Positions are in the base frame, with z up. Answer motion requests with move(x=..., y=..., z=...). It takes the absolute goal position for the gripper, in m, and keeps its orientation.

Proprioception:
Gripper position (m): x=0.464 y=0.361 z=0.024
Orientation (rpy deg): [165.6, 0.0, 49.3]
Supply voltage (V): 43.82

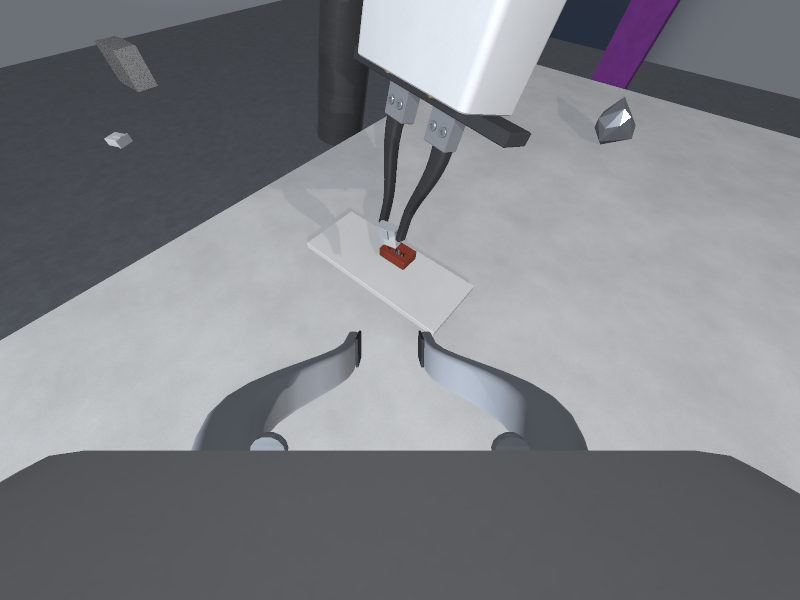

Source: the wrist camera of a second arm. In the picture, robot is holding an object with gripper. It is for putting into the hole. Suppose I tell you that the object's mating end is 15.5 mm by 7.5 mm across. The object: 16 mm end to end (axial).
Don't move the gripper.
move(x=0.464, y=0.361, z=0.024)
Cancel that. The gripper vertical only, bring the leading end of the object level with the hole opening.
move(x=0.464, y=0.361, z=0.022)
